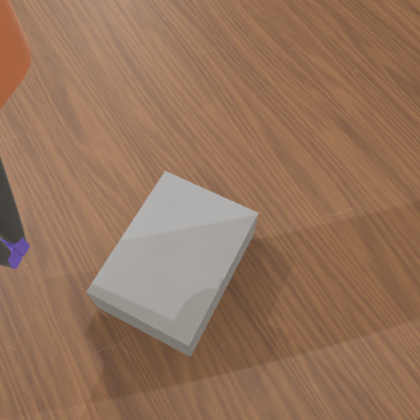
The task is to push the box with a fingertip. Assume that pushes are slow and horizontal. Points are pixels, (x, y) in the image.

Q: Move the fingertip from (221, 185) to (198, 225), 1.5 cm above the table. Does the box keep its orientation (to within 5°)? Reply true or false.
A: true

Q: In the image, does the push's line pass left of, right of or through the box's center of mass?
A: Through it

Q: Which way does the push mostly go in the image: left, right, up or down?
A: down
